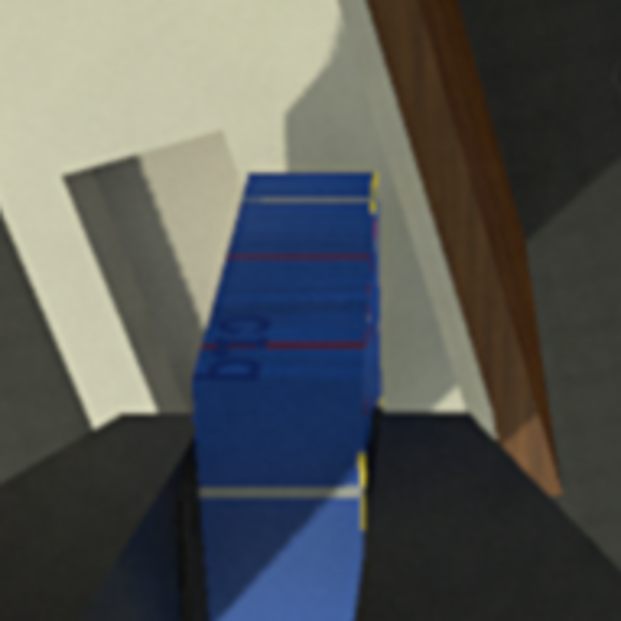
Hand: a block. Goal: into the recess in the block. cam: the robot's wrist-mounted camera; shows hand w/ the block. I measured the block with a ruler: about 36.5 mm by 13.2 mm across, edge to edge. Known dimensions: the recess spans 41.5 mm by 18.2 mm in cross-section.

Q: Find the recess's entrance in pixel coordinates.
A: [207, 325]
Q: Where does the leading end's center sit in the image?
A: [318, 336]
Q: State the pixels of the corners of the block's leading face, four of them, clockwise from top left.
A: [248, 172], [377, 172], [383, 485], [265, 486]
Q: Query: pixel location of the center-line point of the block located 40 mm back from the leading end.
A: [294, 524]
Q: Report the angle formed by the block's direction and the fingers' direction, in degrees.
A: 9°
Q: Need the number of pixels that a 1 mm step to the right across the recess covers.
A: 9.1
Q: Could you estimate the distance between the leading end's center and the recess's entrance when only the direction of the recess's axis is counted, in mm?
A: 8.0 mm
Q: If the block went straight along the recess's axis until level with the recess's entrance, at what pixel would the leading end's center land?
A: [323, 307]
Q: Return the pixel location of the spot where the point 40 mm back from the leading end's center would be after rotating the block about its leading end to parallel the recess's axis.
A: [293, 520]
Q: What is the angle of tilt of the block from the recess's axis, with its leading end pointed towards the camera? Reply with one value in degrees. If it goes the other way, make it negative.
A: +1
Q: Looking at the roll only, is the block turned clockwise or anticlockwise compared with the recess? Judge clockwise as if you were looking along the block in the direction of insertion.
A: Clockwise
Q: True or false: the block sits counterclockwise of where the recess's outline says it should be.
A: False.
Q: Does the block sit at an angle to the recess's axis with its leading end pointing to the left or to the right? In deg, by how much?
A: 0°
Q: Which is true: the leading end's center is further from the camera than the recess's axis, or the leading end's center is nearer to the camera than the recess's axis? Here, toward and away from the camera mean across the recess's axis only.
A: Nearer
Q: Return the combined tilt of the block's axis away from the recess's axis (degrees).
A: 1°
